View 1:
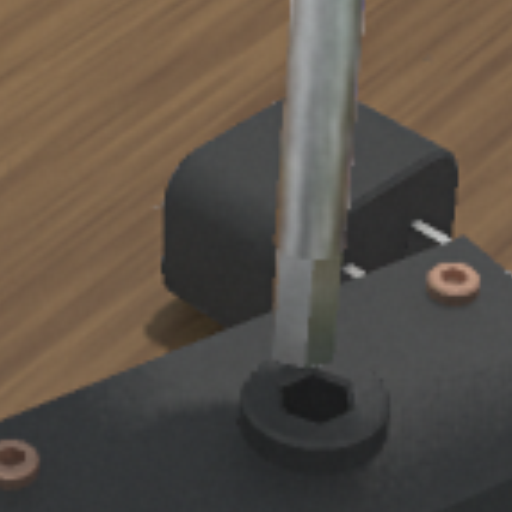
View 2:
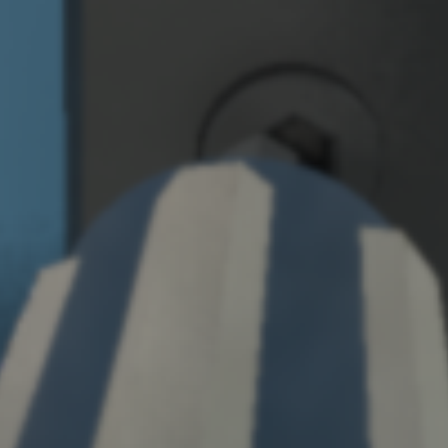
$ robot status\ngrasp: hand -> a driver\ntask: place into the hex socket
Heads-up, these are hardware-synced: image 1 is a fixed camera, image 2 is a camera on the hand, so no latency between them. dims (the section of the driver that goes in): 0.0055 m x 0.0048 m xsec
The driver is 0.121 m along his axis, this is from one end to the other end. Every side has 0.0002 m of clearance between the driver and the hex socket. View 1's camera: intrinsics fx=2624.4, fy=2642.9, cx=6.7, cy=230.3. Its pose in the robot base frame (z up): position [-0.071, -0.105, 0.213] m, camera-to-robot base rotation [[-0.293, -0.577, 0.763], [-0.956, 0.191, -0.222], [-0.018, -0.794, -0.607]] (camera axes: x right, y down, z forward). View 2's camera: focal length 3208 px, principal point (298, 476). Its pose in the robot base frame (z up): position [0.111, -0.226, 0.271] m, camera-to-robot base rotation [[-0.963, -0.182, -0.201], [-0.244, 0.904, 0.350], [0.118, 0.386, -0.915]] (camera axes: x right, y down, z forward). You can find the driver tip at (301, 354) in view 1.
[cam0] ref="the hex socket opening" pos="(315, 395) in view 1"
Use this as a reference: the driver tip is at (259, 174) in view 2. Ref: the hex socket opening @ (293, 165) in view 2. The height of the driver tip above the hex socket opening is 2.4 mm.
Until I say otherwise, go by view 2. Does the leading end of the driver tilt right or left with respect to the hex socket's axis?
right
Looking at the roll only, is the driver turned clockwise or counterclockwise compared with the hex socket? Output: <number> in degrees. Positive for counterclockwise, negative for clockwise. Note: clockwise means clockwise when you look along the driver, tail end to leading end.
0
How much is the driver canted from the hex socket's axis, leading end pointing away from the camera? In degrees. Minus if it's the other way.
8
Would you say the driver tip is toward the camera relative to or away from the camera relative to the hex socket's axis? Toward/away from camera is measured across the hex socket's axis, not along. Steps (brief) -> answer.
View 2: leading end at (259, 174), hex socket at (293, 165)
View 1: leading end at (301, 354), hex socket at (315, 395)
Let g be the gap along the axis, d the offset away from view 2's camera, and s the offset to the right in view 2
s ≈ -2.2 mm
In view 2 it looks -0.2 mm out along the axis: 0.32 g + 0.95 d + 0.02 s = -0.2
In view 1 it looks 3.1 mm out along the axis: 0.76 g - 0.56 d - 0.34 s = 3.1
Solving: g = 2.4 mm, d = -1.0 mm
Final answer: toward
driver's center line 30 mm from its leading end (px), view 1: (327, 3)
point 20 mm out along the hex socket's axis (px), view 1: (329, 191)
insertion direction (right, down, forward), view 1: [0.02, 0.79, 0.61]
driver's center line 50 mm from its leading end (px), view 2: (238, 374)
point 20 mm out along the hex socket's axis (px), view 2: (332, 267)
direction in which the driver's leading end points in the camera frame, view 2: [0.01, -0.28, 0.96]
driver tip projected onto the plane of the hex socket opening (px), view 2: (255, 163)
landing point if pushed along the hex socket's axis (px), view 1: (299, 377)
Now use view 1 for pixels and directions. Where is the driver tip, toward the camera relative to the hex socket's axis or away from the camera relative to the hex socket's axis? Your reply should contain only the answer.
away
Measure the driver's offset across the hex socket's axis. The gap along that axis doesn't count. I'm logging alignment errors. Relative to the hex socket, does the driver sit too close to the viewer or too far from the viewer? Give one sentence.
It sits too far from the viewer.
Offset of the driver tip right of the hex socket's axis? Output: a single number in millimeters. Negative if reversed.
-1.3
